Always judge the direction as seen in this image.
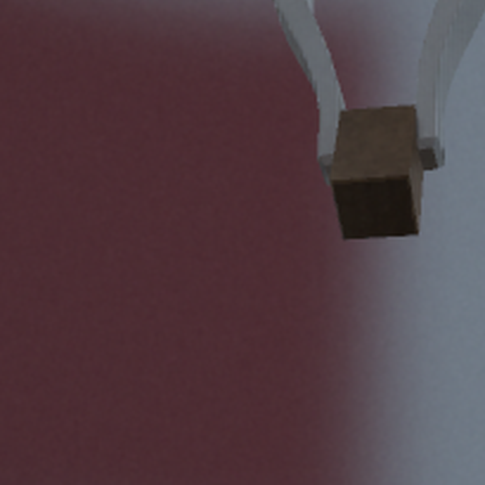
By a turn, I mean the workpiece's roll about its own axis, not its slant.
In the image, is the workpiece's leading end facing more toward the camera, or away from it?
toward

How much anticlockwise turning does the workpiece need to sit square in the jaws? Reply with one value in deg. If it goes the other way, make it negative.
4

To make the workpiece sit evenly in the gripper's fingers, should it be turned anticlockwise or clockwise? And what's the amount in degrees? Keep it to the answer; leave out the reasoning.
anticlockwise, 4 degrees
